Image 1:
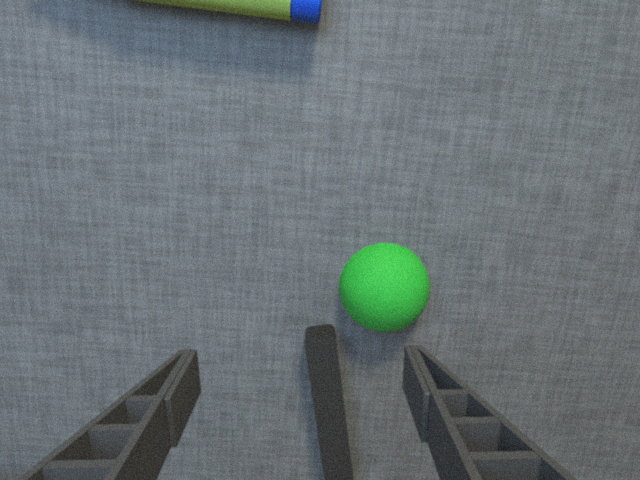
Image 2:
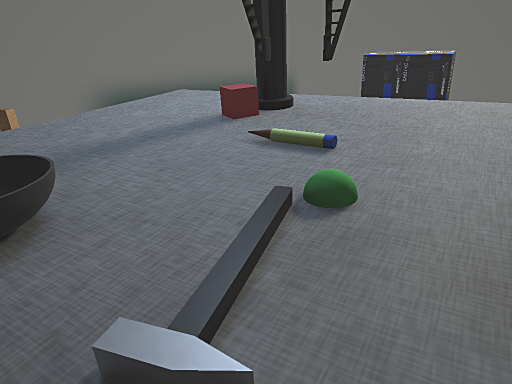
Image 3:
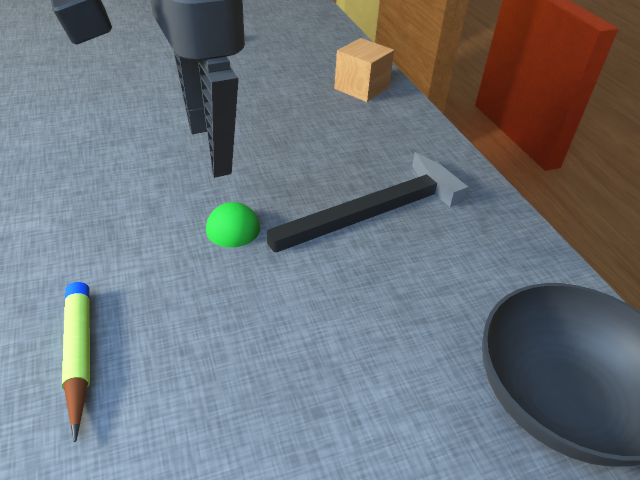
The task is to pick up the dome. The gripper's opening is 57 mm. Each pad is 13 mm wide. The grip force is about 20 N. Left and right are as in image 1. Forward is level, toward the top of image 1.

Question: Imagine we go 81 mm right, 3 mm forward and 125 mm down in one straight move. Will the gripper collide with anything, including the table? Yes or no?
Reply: Yes
